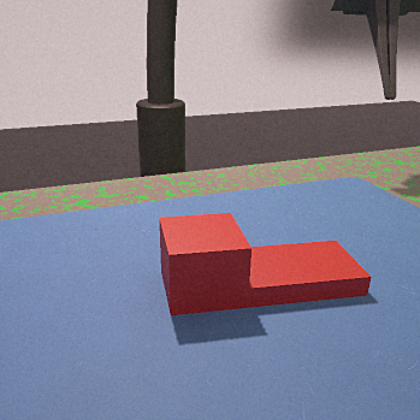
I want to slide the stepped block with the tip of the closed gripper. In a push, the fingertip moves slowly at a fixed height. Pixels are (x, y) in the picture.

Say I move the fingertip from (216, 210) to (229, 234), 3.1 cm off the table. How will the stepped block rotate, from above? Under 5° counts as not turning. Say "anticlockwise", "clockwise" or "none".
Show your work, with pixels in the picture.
In the picture, it goes mostly down.
The center of mass is at (237, 265). Projected to the push's height, it's at (238, 248).
The push's line passes through the center of mass.
Pushing down, through the center of mass, slides it with almost no turn.
Answer: none
